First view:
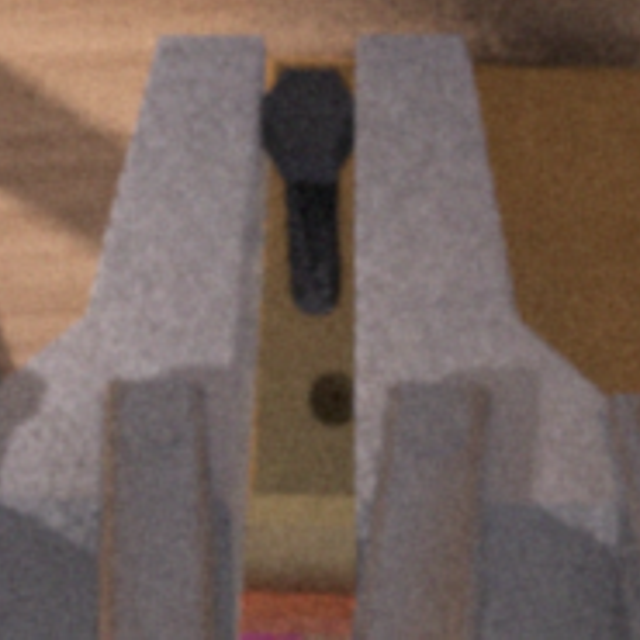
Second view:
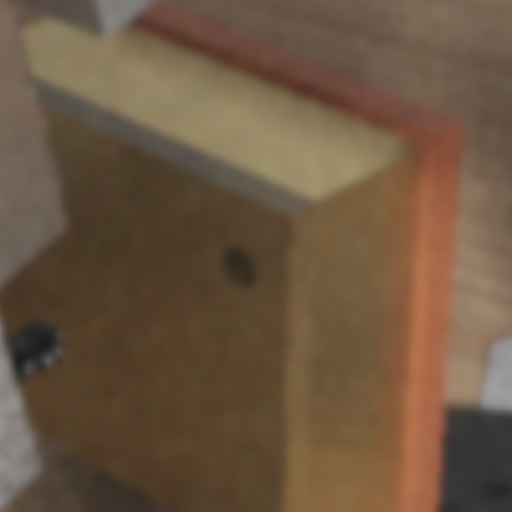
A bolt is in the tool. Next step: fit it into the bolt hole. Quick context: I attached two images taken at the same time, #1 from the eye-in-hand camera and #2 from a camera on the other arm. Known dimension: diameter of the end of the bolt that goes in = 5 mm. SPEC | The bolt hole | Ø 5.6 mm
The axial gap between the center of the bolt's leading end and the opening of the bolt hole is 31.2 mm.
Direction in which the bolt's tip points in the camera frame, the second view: [0.71, -0.49, 0.50]
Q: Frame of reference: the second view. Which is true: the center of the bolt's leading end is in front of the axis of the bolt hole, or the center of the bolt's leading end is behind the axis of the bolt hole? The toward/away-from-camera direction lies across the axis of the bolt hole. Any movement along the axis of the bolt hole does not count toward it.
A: In front
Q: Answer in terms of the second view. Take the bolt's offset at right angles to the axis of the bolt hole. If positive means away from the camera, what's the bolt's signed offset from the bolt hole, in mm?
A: -4.7 mm
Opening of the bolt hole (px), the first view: (334, 399)
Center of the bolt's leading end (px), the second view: (49, 340)
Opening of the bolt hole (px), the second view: (238, 266)
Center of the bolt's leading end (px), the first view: (315, 291)
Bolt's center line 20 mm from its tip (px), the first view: (311, 173)
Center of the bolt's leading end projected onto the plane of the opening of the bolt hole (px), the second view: (254, 237)
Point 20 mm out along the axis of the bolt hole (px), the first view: (339, 303)
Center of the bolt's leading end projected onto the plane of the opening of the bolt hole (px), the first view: (310, 444)
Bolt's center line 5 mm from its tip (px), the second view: (16, 358)
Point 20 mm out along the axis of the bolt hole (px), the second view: (112, 330)
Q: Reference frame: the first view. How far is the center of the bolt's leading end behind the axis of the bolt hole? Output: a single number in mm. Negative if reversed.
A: -4.6
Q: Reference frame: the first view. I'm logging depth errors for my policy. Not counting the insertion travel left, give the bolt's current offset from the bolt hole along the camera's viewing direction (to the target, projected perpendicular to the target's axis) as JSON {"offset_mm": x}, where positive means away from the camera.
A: {"offset_mm": -4.6}
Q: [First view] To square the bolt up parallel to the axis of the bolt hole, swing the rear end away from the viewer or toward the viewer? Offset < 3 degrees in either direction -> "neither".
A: neither
